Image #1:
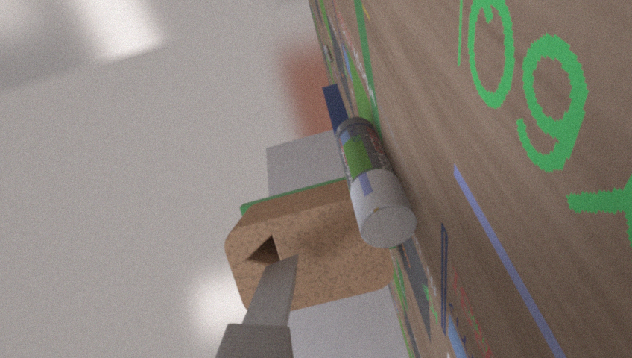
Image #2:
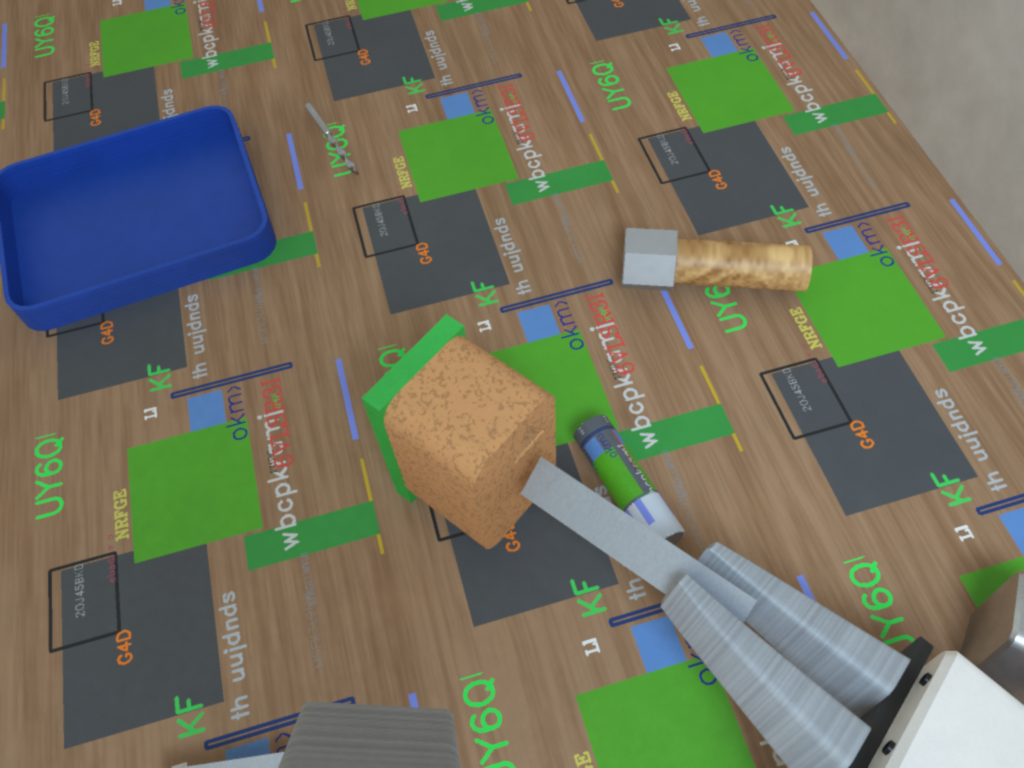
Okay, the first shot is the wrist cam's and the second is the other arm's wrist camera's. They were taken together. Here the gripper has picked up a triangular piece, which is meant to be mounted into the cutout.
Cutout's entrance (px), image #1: [267, 254]
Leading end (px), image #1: [286, 269]
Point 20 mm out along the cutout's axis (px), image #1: [259, 271]
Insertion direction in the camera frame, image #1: [0.03, -0.19, 0.98]
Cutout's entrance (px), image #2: [529, 440]
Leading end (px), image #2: [535, 474]
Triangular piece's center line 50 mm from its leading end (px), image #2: [642, 546]
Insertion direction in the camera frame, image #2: [-0.78, -0.52, 0.36]
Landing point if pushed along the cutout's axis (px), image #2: [519, 462]
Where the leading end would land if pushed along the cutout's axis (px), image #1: [288, 262]
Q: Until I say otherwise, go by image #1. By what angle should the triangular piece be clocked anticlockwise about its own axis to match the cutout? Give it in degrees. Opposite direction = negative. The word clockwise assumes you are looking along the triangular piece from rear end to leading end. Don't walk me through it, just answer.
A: 22
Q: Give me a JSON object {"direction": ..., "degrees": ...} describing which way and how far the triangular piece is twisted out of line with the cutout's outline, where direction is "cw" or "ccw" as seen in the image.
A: {"direction": "cw", "degrees": 22}
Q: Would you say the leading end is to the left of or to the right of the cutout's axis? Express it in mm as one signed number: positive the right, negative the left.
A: 11.0
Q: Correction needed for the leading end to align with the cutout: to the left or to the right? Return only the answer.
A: Left
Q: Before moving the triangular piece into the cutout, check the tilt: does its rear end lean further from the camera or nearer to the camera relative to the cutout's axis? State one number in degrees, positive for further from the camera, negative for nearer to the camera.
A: -1
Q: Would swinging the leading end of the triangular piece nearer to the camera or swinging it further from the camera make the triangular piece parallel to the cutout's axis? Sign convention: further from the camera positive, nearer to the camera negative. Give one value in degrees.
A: -1
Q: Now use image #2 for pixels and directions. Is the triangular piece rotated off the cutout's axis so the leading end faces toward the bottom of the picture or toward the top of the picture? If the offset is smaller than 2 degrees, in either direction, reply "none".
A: none
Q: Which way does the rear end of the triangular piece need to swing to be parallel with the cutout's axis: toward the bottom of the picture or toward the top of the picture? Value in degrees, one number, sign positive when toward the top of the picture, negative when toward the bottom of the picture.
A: -1
